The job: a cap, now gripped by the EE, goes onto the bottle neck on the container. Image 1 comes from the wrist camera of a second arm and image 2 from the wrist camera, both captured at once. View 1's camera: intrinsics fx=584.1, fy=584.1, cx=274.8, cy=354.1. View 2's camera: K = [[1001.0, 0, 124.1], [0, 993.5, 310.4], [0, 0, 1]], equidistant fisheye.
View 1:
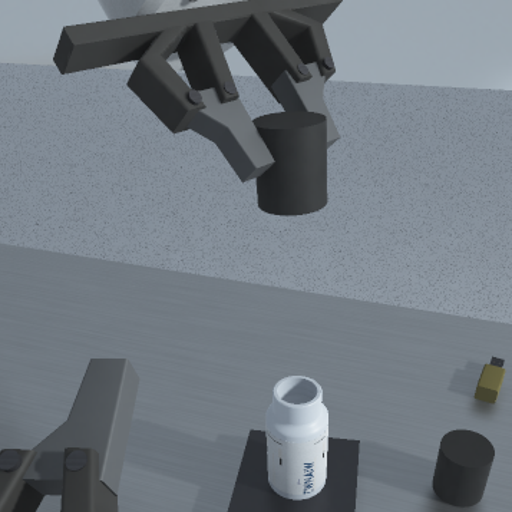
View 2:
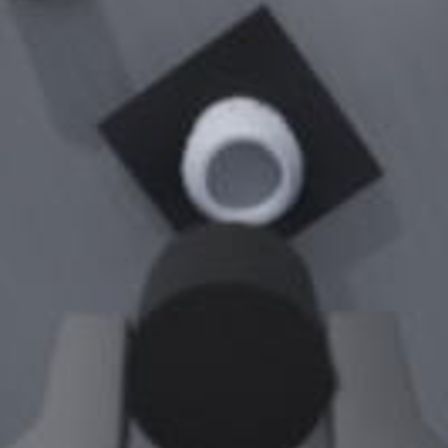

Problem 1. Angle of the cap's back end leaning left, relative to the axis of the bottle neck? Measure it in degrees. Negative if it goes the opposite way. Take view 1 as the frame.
2
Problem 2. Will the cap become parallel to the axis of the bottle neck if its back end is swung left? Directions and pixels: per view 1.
No
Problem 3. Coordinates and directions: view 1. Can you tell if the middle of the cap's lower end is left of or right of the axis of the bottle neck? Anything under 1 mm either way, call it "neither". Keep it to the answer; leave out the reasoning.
Left
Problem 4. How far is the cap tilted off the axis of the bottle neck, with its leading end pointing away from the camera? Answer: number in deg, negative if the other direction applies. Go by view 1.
-3
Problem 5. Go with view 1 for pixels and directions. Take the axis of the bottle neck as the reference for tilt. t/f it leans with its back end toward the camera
false
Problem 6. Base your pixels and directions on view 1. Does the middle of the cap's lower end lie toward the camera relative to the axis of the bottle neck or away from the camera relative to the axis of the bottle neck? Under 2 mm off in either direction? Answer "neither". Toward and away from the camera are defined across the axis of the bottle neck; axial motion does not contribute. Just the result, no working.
Away
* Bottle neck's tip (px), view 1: (297, 390)
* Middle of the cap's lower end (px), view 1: (292, 203)
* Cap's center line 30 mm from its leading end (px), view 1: (288, 121)
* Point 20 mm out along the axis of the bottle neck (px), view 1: (297, 356)
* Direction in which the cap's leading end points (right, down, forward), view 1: [0.06, 0.83, 0.56]
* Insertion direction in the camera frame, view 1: [0.02, 0.80, 0.60]
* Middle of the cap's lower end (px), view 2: (229, 302)
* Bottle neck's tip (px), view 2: (244, 178)
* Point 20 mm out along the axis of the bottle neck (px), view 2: (245, 192)
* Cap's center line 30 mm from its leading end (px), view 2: (227, 379)
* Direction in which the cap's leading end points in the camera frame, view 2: [0.11, -0.34, 0.94]
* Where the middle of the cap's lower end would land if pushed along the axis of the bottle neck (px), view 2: (229, 202)
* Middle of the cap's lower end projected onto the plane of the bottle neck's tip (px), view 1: (293, 381)
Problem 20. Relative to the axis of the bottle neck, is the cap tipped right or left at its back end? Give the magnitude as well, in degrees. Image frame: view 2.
0°
